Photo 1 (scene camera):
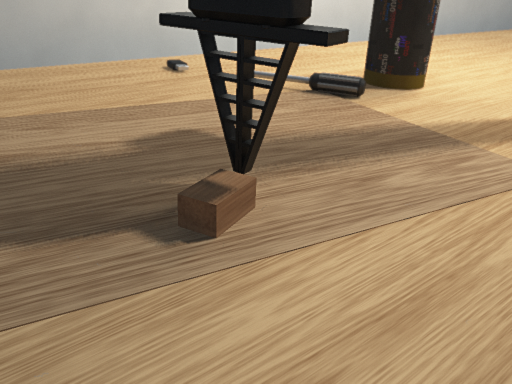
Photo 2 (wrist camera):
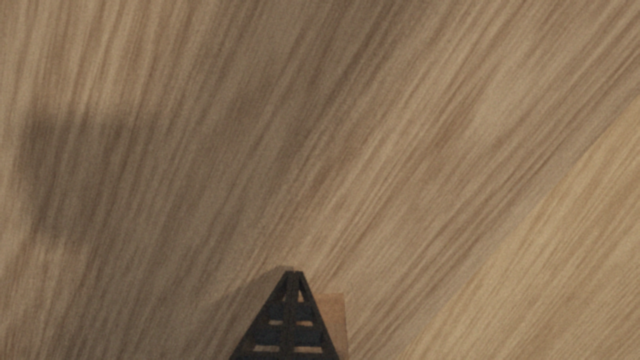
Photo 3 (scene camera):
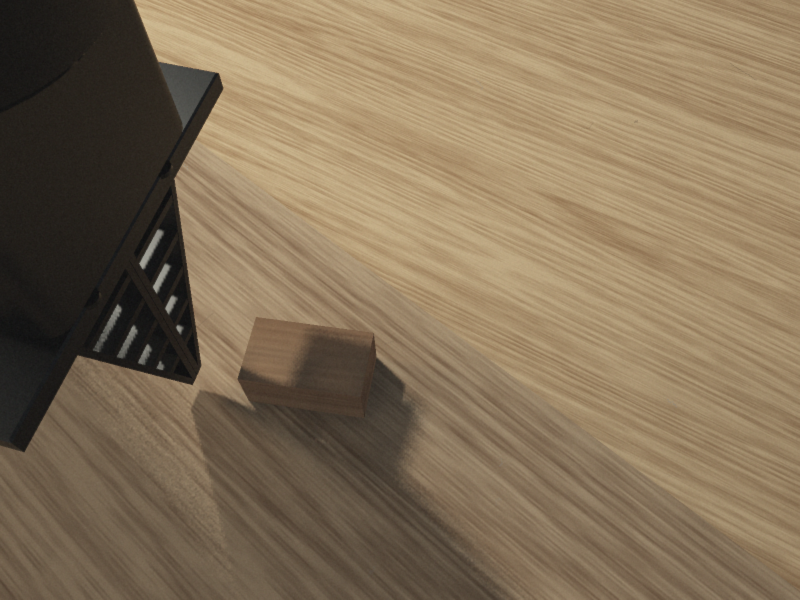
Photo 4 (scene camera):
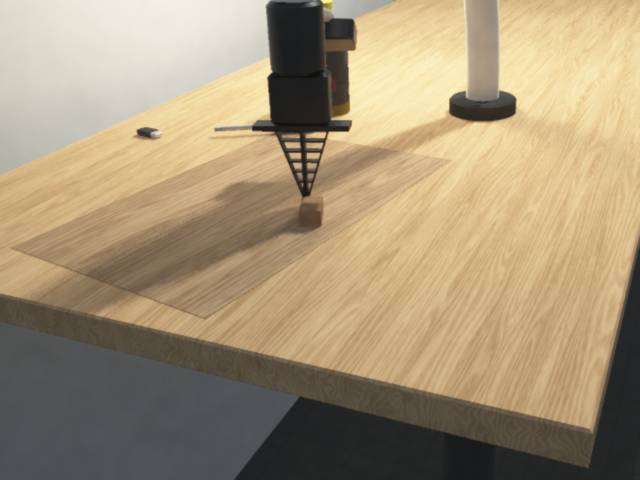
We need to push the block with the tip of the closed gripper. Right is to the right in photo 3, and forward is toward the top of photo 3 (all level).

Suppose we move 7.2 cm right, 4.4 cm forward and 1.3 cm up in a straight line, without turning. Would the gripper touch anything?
Yes
